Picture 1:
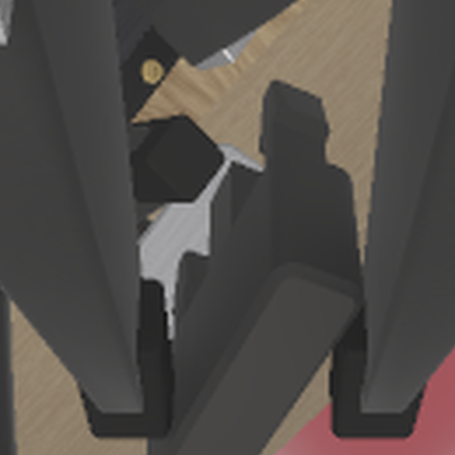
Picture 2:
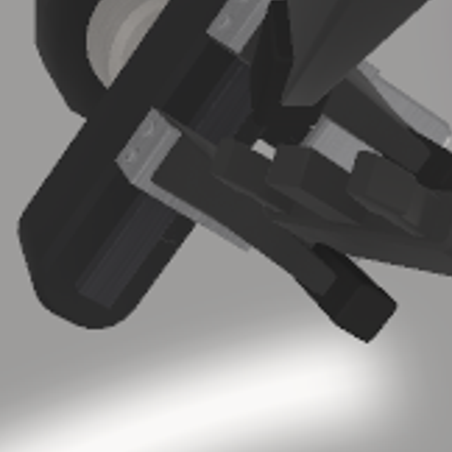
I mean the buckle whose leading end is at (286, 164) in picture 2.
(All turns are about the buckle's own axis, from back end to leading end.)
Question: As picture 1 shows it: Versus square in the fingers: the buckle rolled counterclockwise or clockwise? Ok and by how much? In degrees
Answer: 24 degrees clockwise

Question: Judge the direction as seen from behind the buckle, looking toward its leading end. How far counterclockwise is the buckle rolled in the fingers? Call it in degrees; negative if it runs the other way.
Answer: -24

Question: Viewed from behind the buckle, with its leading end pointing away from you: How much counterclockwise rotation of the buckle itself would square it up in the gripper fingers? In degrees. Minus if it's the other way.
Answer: 24
